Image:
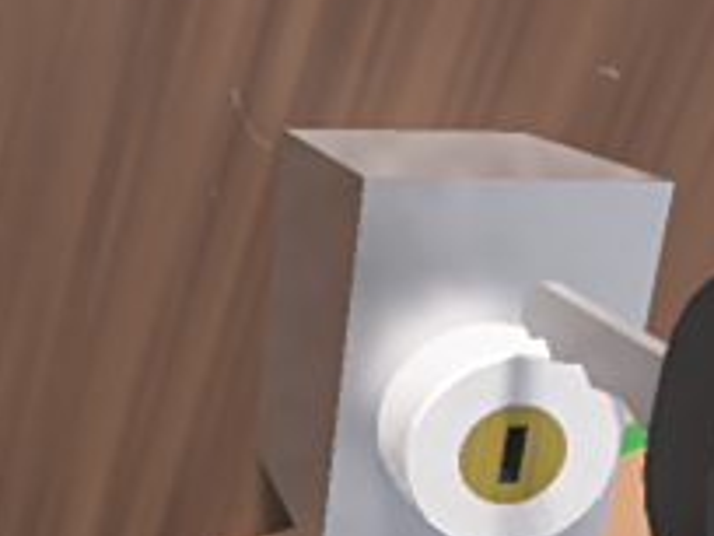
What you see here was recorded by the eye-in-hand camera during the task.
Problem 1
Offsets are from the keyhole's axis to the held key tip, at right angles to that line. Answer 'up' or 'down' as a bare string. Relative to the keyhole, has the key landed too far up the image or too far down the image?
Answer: up

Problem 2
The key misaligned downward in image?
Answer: No
